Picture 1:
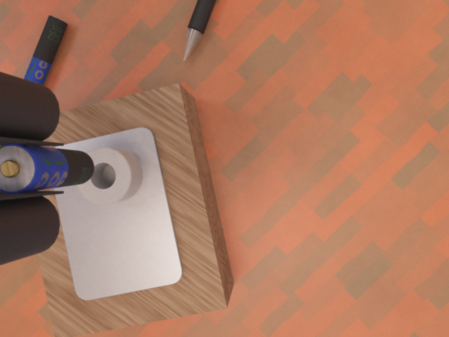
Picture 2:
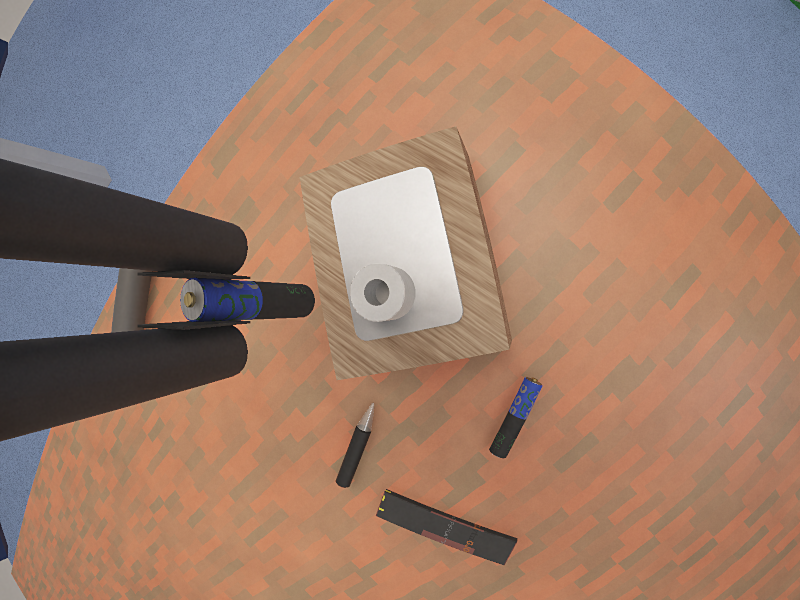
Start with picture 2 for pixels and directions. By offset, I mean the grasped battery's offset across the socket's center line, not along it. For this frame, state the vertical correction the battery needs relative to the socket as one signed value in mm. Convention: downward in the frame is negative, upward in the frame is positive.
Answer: +3.8 mm
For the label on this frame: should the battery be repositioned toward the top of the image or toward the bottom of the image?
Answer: Top
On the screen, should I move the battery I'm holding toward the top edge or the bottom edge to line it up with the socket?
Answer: top
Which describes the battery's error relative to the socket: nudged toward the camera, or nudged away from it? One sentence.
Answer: It's nudged away from the camera.
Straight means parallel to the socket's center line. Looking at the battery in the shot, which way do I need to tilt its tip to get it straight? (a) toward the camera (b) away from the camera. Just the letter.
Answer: b
